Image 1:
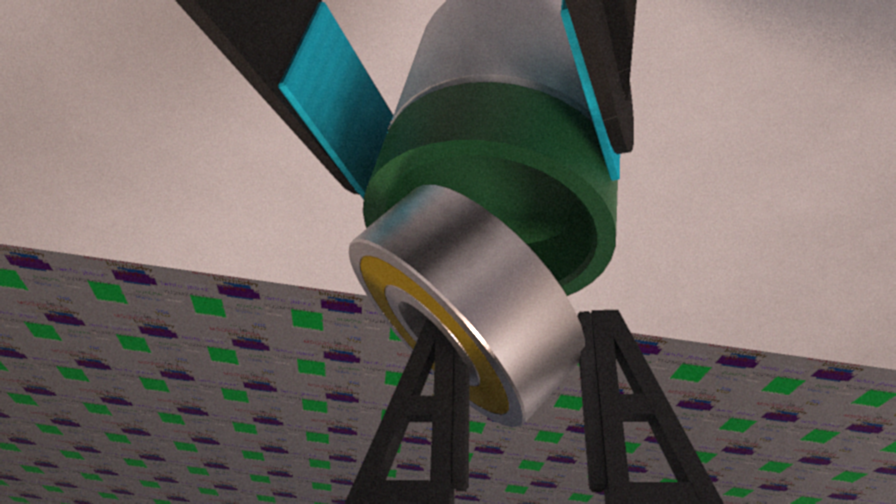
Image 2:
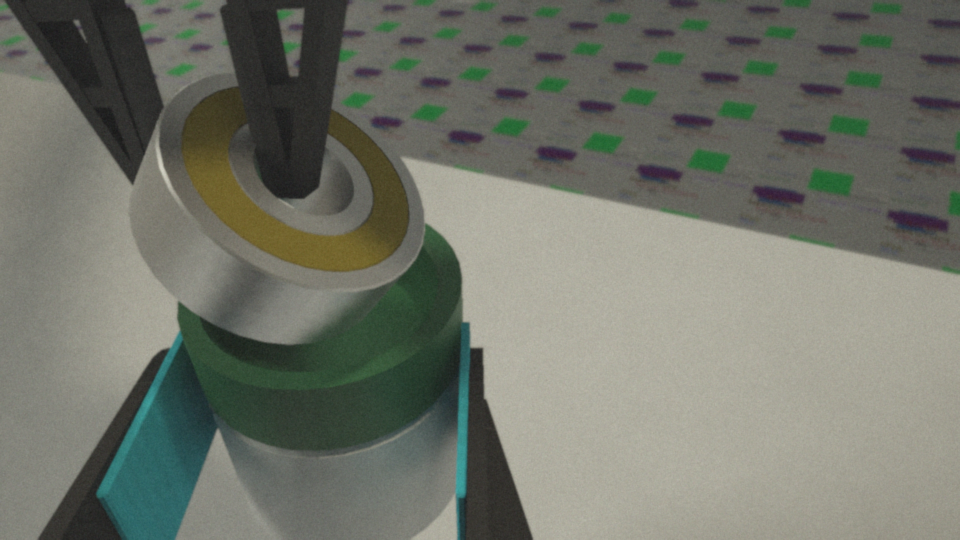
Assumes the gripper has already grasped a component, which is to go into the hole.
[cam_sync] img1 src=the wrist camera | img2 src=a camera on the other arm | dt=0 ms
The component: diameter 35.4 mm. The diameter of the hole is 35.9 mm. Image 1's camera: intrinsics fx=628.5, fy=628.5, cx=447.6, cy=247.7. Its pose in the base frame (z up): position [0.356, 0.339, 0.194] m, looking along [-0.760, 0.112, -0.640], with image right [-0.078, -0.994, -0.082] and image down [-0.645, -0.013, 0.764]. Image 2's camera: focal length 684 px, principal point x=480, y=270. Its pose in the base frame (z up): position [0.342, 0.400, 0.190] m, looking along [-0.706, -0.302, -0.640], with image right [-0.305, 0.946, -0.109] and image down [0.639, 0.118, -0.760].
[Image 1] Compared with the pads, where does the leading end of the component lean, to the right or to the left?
Right

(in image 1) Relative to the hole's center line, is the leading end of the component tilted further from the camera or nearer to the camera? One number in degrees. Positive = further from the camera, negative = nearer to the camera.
-10

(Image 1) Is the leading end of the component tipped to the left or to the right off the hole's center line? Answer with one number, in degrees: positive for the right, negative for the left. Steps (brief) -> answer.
Leading end at x=489, y=280
10 mm back along its center line: x=443, y=324
If it were straight, that would be at x=479, y=337
The difference has a component of 38.5 px to the left
At about 7.01 px/mm, that's 38.5 / 7.01 = 5.5 mm
Its rear end leans asin(5.5 / 10) = 33° that way, so its leading end points to the right
Answer: +33

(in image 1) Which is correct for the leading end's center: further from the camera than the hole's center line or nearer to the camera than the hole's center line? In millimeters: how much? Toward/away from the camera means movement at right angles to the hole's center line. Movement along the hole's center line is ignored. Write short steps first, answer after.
Image 1: leading end at x=489, y=280, hole at x=485, y=235
Image 2: leading end at x=269, y=231, hole at x=323, y=281
Let g be the gap along the axis, d the offset away from image 1's camera, and s the offset to the right in image 1
s ≈ 2.0 mm
In image 1 it looks 6.5 mm out along the axis: 0.78 g + 0.62 d - 0.01 s = 6.5
In image 2 it looks -5.9 mm across the axis (right is positive): 0.68 d - 0.73 s = -5.9
Solving: g = 13.5 mm, d = -6.5 mm
Answer: 6.5 mm nearer

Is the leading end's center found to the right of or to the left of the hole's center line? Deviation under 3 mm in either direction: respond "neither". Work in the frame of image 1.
neither

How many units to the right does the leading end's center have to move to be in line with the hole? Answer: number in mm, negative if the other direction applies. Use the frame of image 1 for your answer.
-2.0
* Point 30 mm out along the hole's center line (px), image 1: x=454, y=396
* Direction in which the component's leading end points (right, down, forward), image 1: [0.70, -0.63, 0.35]
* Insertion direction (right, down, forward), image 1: [0.18, -0.78, 0.60]
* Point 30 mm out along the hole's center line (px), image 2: x=289, y=105
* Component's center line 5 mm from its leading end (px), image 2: x=283, y=209
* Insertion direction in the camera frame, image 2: [0.00, 0.76, 0.64]
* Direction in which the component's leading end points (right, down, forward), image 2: [-0.56, 0.55, 0.62]
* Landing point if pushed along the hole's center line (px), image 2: x=286, y=303
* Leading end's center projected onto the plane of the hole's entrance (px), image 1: x=501, y=213
